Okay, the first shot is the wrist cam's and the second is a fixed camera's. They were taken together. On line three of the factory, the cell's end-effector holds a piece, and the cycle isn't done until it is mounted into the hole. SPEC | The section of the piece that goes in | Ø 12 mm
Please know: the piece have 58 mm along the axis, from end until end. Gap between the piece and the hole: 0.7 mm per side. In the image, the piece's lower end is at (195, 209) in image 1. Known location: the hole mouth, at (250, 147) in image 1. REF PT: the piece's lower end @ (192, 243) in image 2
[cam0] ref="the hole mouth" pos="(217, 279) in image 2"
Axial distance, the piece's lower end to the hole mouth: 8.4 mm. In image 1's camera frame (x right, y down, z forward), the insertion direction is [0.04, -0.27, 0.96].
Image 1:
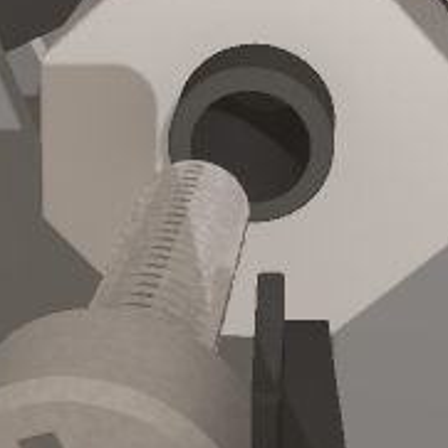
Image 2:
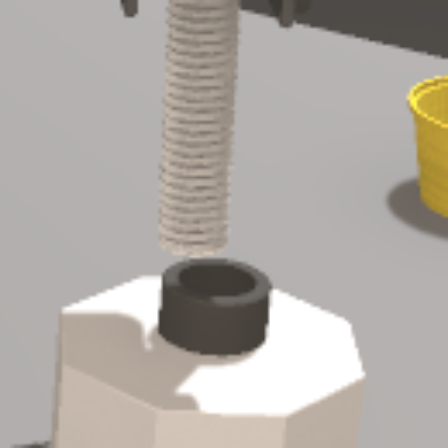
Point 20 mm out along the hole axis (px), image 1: (237, 219)
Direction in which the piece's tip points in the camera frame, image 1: [0.07, -0.26, 0.96]
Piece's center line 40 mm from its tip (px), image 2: (203, 14)
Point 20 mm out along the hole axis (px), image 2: (227, 170)
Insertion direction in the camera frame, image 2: [-0.09, 0.92, 0.37]
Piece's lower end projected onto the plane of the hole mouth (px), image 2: (188, 289)
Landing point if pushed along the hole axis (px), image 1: (203, 180)
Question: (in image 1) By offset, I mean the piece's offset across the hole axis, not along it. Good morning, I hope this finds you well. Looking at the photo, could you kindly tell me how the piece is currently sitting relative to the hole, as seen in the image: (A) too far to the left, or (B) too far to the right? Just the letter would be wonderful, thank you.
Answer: A
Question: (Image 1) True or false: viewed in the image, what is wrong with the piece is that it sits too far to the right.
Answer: False
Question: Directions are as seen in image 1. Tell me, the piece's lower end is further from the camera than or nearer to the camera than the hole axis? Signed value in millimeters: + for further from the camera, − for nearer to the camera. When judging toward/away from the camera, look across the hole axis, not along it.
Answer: 5.0
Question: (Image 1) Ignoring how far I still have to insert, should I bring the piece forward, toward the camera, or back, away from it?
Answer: I should bring it forward.
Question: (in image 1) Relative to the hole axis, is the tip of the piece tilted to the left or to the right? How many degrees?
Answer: Right, 2 degrees
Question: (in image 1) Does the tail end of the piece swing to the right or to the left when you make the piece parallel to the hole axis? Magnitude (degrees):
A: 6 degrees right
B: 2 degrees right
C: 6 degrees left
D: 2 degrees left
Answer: B
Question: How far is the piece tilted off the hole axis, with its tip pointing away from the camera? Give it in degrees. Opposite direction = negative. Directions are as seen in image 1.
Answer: 0
